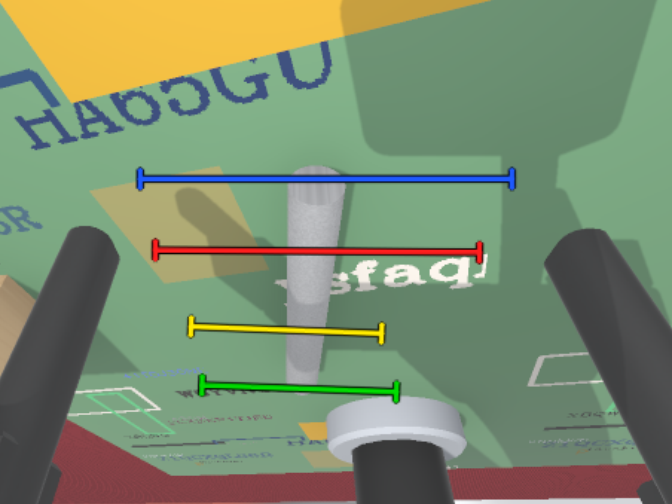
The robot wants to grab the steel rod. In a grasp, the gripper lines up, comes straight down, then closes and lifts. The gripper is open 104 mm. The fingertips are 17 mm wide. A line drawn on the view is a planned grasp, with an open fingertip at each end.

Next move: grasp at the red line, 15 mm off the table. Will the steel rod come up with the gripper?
No.
